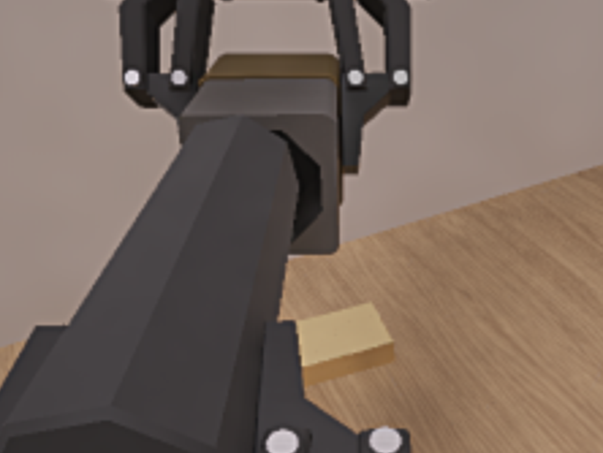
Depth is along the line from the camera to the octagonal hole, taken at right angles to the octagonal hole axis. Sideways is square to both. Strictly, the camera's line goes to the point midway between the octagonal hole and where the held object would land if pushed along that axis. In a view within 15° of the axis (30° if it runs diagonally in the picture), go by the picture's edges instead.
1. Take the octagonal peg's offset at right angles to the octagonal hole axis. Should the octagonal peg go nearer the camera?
No

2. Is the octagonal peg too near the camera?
Yes

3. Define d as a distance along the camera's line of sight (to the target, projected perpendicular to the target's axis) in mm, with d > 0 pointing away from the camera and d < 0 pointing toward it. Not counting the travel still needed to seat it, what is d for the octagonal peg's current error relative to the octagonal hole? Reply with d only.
-2.1

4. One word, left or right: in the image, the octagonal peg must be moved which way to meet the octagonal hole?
right
